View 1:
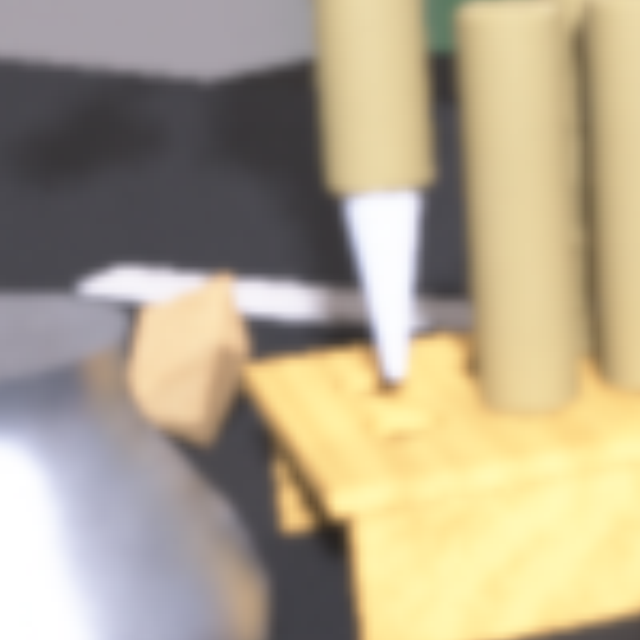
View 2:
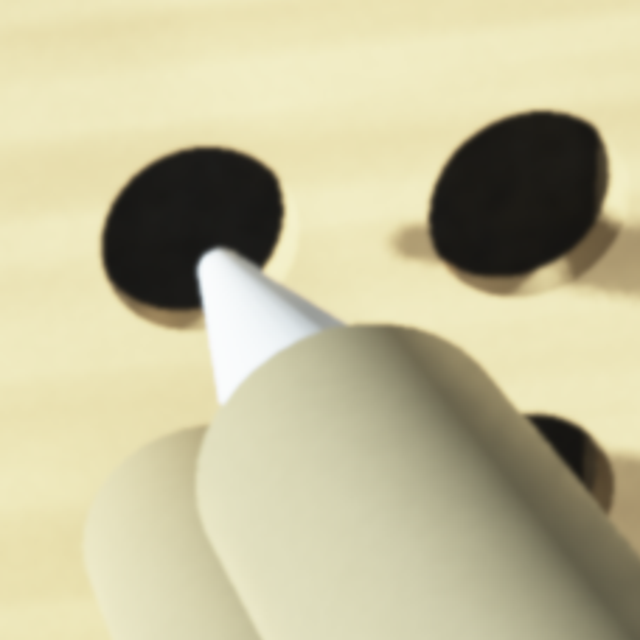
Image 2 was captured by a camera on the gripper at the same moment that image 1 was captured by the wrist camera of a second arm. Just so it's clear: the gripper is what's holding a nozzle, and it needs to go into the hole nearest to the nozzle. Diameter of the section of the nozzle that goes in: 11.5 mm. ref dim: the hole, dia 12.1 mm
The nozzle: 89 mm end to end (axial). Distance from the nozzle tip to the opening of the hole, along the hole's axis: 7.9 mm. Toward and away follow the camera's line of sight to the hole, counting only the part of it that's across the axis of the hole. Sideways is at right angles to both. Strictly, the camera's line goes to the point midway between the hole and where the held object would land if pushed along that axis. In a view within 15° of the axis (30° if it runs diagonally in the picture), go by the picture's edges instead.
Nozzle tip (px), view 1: (395, 374)
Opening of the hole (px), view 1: (405, 423)
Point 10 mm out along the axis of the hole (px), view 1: (400, 359)
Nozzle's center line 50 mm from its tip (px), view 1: (369, 37)
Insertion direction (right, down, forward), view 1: [0.06, 0.99, 0.14]
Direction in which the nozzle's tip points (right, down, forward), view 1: [0.06, 0.99, 0.12]
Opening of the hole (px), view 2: (198, 239)
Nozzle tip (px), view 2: (220, 268)
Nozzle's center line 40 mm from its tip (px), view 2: (416, 560)
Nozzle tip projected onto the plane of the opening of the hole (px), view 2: (194, 224)
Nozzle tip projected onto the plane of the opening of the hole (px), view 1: (399, 424)

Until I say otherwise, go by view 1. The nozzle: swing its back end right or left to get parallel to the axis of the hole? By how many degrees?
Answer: 0°

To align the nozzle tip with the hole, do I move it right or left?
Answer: Right

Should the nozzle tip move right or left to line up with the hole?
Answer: Right

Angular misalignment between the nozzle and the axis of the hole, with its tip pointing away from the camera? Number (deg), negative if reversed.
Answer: -1
